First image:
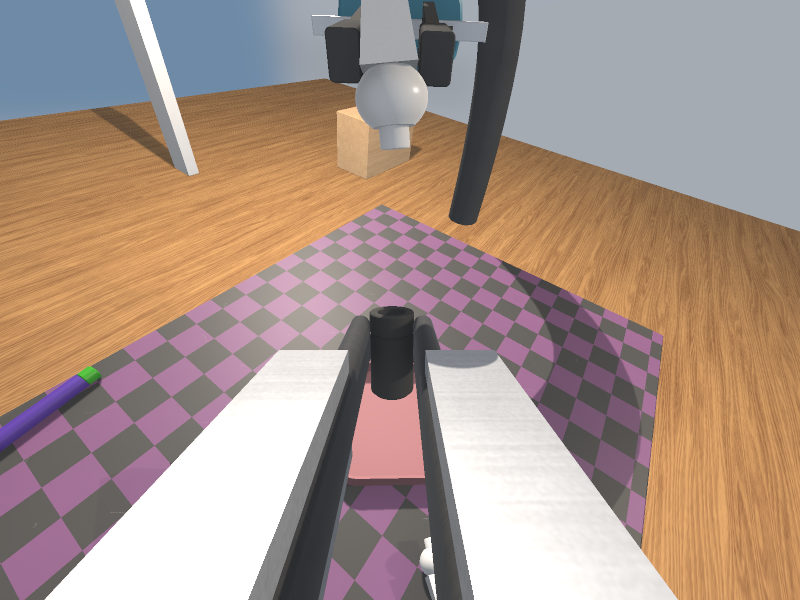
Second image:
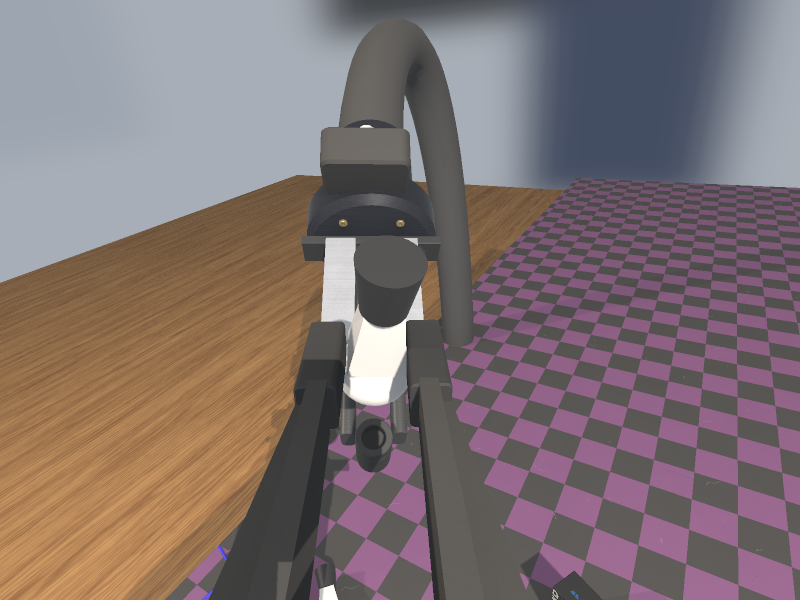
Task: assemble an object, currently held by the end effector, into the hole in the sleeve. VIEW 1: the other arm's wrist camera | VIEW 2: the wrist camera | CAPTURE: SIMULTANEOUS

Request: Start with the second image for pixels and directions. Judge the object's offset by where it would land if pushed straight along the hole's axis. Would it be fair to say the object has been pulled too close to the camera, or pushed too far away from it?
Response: pulled
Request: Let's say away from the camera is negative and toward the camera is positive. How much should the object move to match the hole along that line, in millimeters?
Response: -1.0 mm
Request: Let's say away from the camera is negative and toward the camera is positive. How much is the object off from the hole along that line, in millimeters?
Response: +1.0 mm
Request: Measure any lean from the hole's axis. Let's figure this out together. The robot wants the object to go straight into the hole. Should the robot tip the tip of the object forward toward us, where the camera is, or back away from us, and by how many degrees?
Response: Back away from us, 9 degrees.
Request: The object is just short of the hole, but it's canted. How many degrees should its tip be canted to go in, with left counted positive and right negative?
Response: -4°
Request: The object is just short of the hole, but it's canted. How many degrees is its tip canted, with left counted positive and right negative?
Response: +4°
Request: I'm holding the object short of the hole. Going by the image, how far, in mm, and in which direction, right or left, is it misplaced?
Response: 1.7 mm, left
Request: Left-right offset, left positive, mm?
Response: 1.7 mm
